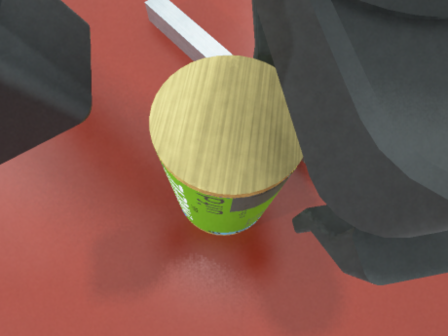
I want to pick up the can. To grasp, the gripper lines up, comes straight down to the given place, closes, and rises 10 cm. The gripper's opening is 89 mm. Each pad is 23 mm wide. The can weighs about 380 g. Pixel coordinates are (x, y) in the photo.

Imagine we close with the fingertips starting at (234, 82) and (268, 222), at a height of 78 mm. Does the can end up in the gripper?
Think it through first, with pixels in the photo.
Way in: clear.
The fingers overlap it by 32 mm from their tips.
Width at the pads: 73 mm
Once gripped, the pads press on it about 5° from head-on.
Weight: about 380 g
Center of mass: (225, 164), 13 mm horizontally from the middle of where it's gripped
The pads can hold that.
Answer: Yes.
